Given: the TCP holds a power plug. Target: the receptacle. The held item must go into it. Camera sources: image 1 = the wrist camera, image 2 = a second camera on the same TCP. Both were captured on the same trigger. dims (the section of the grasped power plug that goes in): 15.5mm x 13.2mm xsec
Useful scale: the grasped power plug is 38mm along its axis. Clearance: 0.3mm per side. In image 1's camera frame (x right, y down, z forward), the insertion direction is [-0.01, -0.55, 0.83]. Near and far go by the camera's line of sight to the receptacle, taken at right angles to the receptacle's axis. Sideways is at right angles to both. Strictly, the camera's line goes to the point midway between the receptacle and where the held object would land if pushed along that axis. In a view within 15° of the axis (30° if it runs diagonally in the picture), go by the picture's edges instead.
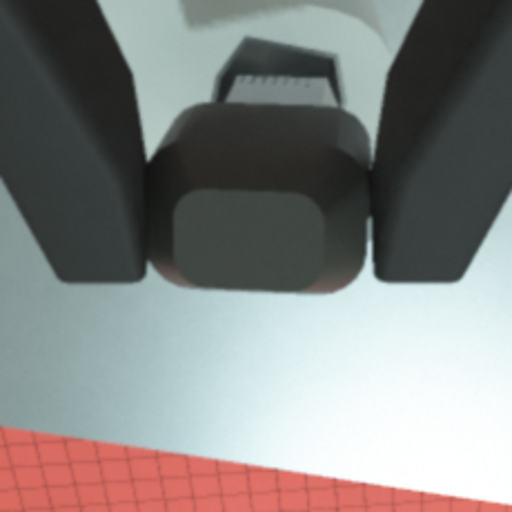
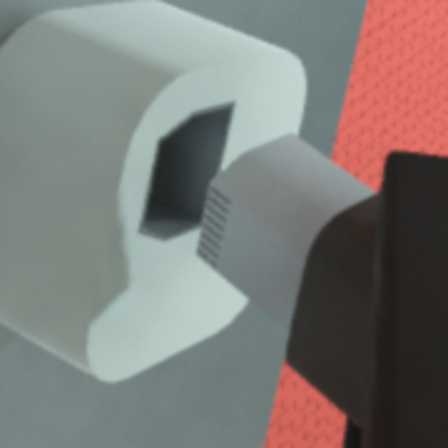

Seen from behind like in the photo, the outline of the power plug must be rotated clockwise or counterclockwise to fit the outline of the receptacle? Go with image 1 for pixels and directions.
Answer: clockwise
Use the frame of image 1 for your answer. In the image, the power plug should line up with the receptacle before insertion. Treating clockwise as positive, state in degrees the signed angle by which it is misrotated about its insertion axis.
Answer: -11.9°
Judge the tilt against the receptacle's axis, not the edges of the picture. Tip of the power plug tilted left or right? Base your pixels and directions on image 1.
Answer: Right
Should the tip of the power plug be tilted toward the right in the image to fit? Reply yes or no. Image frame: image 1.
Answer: no
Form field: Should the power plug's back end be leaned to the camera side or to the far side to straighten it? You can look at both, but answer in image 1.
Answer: The back end should be leaned 9.8° to the far side.
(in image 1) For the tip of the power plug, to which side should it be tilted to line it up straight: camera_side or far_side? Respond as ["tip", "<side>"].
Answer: ["tip", "camera_side"]
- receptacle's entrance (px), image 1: (279, 99)
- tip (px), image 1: (281, 129)
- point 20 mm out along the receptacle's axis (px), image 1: (283, 170)
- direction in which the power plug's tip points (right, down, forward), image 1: [0.10, -0.41, 0.91]
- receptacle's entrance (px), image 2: (186, 174)
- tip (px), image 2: (241, 199)
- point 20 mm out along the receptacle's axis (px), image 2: (314, 233)
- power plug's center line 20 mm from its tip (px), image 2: (356, 288)
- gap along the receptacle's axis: 9 mm
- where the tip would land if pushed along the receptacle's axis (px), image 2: (186, 173)
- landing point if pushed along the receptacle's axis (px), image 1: (279, 100)
